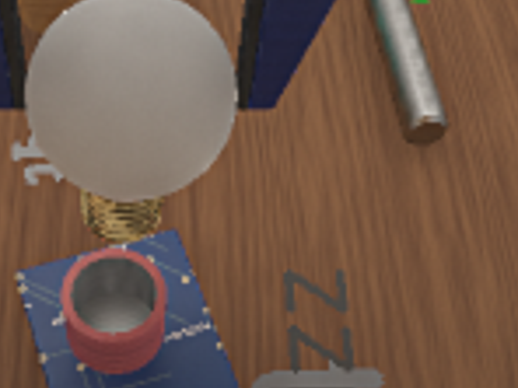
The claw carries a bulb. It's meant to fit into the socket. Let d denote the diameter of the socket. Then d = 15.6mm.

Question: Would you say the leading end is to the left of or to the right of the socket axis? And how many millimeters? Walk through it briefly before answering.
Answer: Leading end at (120, 210), socket at (113, 293)
Gap along the axis ≈ 15.8 mm
Pushed straight in, it lands at (121, 255)
Its miss has a component of 8.9 px right
Scale that way ≈ 5.5 px/mm
Offset = 8.9 / 5.5 = 1.6 mm
Answer: right, 1.6 mm
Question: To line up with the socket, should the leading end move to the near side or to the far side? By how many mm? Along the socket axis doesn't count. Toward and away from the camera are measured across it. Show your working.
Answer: Leading end at (120, 210), socket at (113, 293)
Gap along the axis ≈ 15.8 mm
Pushed straight in, it lands at (121, 255)
Its miss has a component of 37.7 px to the far side
Scale that way ≈ 4.83 px/mm
Offset = 37.7 / 4.83 = 7.8 mm
Answer: near side, 7.8 mm
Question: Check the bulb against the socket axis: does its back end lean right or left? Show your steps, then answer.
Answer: Leading end at (120, 210)
30 mm back along its center line: (130, 102)
If it were straight, that would be at (119, 99)
The difference has a component of 11.3 px right
At about 6.98 px/mm, that's 11.3 / 6.98 = 1.6 mm
Its back end leans asin(1.6 / 30) = 3° that way, so its leading end points left
Answer: right
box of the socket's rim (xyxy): [71, 256, 156, 332]
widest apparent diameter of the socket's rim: 86 px
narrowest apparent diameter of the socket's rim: 76 px
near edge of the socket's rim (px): (114, 333)
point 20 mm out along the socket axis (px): (111, 237)
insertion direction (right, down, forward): [0.00, 0.57, 0.82]
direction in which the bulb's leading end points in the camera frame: [-0.05, 0.56, 0.83]
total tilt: 3 deg
